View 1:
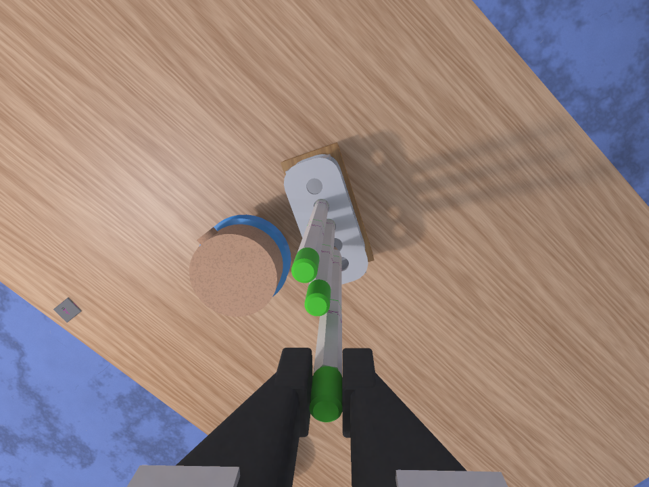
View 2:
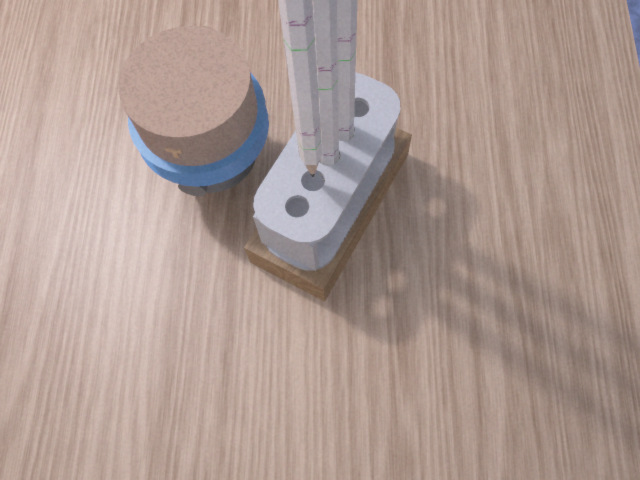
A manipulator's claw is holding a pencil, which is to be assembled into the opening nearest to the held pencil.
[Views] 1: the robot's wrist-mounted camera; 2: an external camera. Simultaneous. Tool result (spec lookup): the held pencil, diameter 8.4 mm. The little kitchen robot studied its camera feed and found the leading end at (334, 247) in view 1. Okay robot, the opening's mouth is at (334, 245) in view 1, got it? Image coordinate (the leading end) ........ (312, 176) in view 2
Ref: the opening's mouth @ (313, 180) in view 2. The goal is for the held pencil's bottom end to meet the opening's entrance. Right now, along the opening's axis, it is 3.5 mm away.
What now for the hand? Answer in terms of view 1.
It's lined up and straight, so slide it straight in.
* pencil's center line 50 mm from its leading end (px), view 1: (333, 278)
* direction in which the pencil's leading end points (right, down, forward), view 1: [0.04, -0.29, 0.96]
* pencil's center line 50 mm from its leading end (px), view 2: (305, 104)
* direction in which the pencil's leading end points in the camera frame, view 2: [0.03, 0.36, 0.93]
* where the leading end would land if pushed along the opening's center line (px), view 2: (313, 180)
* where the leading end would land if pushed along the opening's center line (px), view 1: (334, 245)
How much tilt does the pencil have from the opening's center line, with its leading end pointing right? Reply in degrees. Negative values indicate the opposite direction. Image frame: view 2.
0
